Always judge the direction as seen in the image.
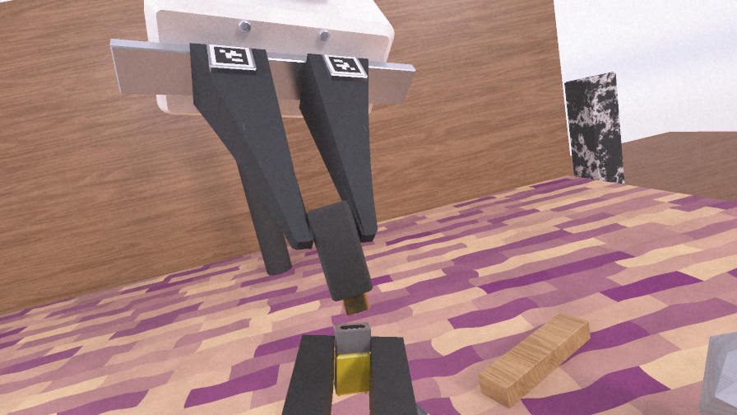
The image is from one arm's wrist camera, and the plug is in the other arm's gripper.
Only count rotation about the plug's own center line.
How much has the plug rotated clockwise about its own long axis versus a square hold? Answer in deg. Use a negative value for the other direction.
+17
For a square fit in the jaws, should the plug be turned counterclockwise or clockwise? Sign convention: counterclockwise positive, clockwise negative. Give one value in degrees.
+17
